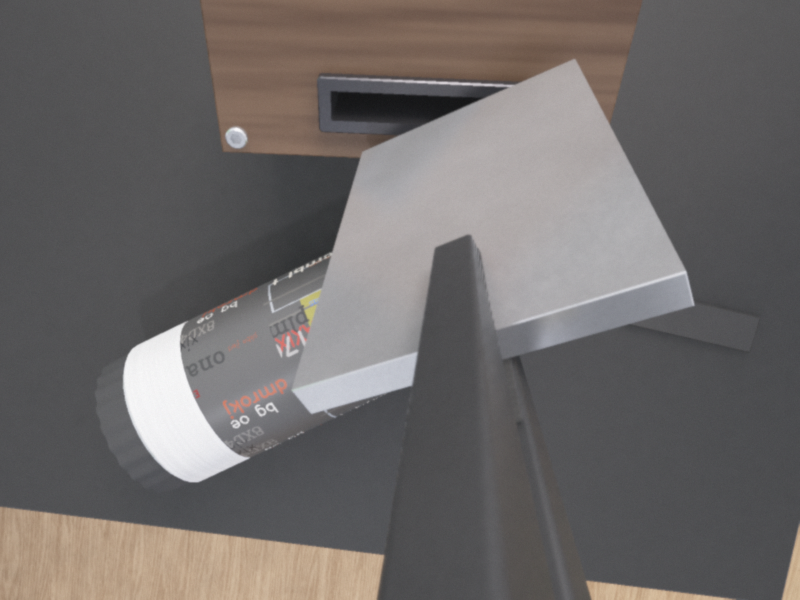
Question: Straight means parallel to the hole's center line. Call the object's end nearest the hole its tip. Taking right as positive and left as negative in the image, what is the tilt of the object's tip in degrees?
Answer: 4°
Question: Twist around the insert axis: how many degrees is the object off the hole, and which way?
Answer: 28°, counterclockwise
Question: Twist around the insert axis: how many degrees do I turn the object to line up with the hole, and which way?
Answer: 28°, clockwise
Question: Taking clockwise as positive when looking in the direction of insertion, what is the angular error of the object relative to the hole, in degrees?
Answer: -28°
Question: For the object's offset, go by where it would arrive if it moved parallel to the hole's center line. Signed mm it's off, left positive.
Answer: -5.9 mm
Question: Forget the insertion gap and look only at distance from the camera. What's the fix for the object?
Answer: Move it toward the camera.
